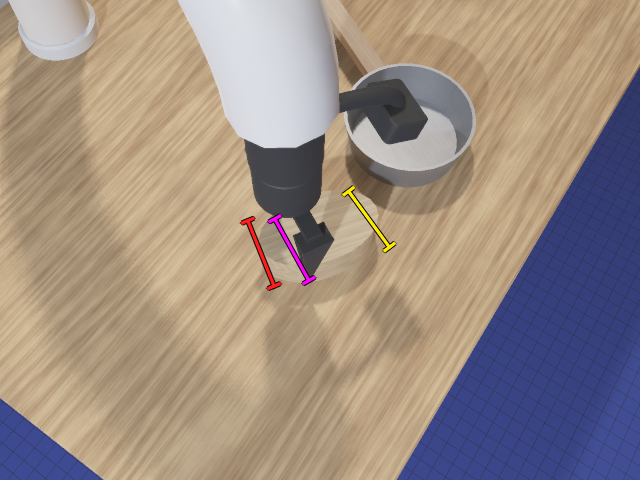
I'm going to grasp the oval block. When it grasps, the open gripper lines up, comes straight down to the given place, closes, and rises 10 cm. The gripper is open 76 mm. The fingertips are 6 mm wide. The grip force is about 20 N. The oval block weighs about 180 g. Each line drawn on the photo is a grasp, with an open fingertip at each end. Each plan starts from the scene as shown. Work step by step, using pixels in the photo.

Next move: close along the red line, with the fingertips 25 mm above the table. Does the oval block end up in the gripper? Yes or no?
Open fingertips: [247, 220] and [274, 286]
Way in: clear.
The fingers overlap it by 16 mm from their tips.
They meet a corner or a slope.
That's too steep for friction to hold.
Answer: No

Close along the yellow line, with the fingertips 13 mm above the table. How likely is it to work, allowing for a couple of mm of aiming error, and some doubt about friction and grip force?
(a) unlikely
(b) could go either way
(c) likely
Open fingertips: [348, 191] and [389, 247]
Way in: clear.
The fingers overlap it by 28 mm from their tips.
They meet a corner or a slope.
That's too steep for friction to hold.
Answer: a
